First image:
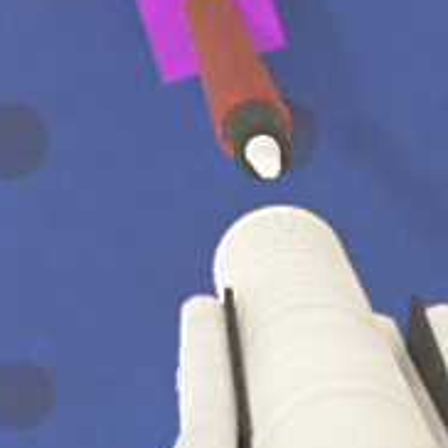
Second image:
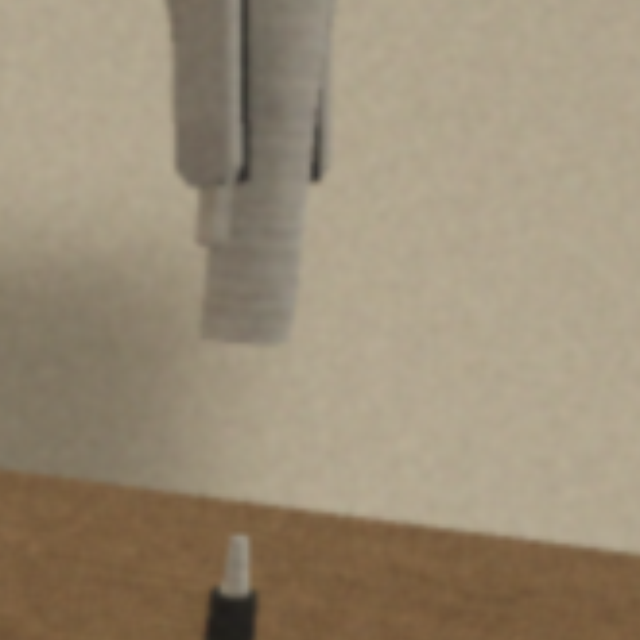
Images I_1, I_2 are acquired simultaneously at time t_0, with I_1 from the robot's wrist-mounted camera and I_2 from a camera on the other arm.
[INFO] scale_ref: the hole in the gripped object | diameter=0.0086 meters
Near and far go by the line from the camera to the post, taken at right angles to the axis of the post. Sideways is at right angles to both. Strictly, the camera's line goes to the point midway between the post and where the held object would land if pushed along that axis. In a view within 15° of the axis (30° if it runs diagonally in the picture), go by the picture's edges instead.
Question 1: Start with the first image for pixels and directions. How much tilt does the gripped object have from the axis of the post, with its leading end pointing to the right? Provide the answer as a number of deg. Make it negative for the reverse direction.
0
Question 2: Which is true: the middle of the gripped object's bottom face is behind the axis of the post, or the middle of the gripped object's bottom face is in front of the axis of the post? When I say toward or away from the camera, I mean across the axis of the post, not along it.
Behind
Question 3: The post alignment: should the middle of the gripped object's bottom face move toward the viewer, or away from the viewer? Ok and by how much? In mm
Toward, 2.6 mm
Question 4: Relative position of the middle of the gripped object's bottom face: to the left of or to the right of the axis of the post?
Left
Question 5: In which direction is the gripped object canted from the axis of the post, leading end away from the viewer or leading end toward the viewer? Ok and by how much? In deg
0°
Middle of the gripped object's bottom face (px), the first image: [279, 268]
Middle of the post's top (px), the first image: [268, 168]
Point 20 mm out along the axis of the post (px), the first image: [288, 217]
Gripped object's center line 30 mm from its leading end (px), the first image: [319, 388]
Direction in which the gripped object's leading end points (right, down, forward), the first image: [0.03, -0.22, 0.97]
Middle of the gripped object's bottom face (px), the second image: [245, 338]
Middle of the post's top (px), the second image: [239, 537]
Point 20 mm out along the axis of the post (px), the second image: [255, 388]
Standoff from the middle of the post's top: 26.0 mm
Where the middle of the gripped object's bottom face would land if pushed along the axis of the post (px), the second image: [226, 531]
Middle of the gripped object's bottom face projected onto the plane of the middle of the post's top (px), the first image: [255, 196]
